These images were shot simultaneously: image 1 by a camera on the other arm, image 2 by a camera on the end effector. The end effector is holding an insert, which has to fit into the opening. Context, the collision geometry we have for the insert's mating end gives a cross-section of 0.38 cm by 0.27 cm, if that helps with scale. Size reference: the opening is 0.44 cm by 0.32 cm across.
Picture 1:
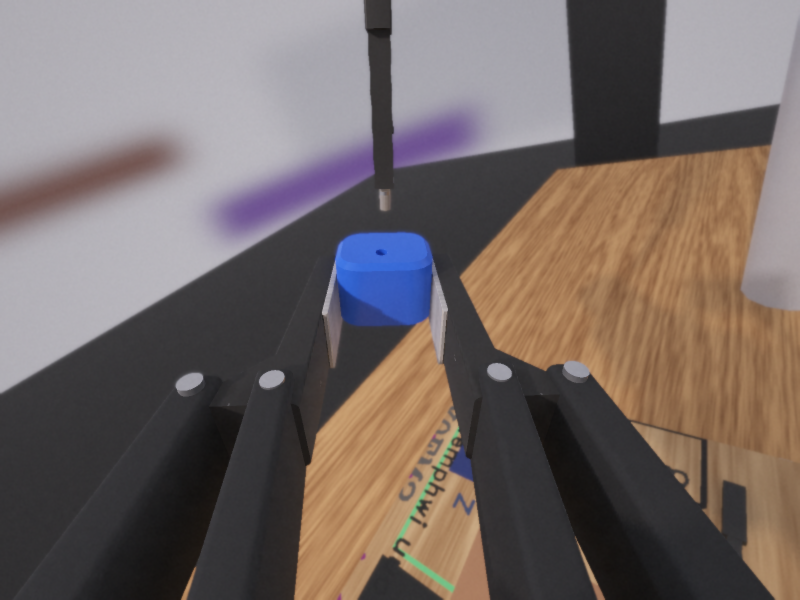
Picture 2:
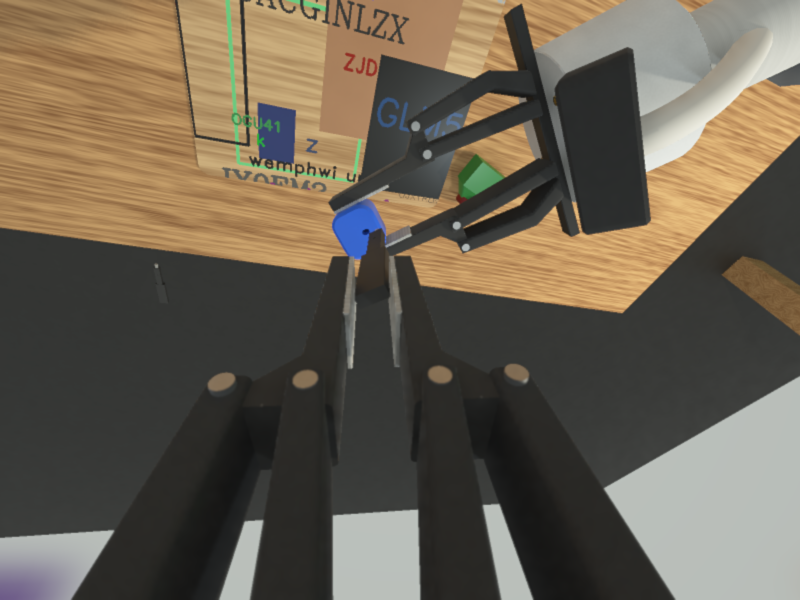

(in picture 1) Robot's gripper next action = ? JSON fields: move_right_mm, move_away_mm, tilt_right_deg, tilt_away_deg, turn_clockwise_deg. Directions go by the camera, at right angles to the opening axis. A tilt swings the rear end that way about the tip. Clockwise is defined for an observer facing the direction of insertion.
{"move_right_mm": -1.4, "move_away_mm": 8.7, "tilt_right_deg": 1, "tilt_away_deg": 0, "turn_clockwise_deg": -2}
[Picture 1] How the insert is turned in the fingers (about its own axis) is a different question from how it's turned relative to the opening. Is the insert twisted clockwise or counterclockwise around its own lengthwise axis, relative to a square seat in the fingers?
counterclockwise
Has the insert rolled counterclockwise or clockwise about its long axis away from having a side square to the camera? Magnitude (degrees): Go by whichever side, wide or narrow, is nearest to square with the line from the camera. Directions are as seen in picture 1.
Hard to tell from this view: somewhere between 20.0 degrees clockwise and 12.0 degrees counterclockwise. A closer look or another angle would help.
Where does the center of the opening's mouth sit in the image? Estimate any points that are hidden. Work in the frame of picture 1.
[381, 252]
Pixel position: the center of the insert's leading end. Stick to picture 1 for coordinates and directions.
[385, 208]
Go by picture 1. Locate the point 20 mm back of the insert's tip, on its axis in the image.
[382, 122]
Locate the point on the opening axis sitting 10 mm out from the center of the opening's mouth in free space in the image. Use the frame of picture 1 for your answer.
[380, 220]
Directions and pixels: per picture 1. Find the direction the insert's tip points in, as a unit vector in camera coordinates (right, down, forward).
[0.02, 0.85, 0.52]
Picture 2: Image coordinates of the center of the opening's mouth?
[365, 232]
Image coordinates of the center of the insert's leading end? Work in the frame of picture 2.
[377, 231]
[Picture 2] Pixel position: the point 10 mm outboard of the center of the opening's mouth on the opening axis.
[364, 237]
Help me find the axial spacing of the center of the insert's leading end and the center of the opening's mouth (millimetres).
16.3
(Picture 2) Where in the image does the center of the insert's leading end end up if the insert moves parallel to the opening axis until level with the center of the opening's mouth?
[378, 223]
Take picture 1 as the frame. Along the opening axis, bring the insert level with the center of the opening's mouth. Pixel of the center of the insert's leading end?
[386, 264]
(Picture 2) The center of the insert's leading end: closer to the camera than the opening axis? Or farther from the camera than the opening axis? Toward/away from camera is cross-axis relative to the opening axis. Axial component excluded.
closer
